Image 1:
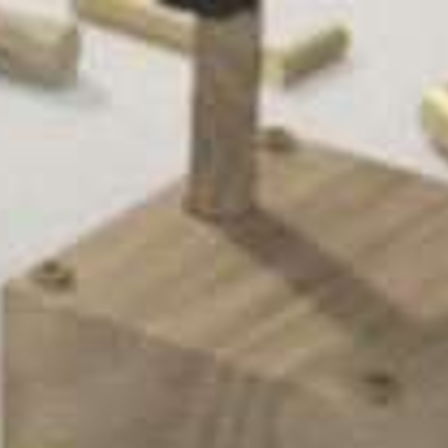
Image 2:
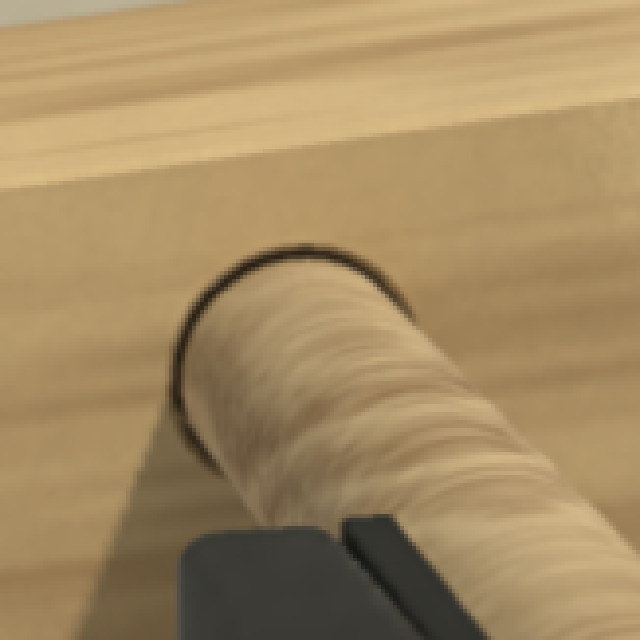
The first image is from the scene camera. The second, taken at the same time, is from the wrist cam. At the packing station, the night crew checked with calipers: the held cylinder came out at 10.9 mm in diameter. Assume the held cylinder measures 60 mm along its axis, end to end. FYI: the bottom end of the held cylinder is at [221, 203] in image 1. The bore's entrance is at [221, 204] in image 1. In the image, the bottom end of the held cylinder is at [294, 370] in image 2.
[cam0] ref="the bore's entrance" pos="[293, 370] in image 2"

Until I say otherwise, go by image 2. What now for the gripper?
It's lined up and straight, so push it straight in.
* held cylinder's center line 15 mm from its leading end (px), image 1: [225, 112]
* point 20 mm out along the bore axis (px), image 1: [226, 83]
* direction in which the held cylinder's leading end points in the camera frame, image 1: [0.01, 0.79, 0.61]
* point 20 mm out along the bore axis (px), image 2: [409, 509]
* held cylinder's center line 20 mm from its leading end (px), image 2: [411, 511]
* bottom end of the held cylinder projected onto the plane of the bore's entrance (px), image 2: [293, 369]
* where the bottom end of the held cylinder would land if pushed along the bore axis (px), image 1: [221, 204]
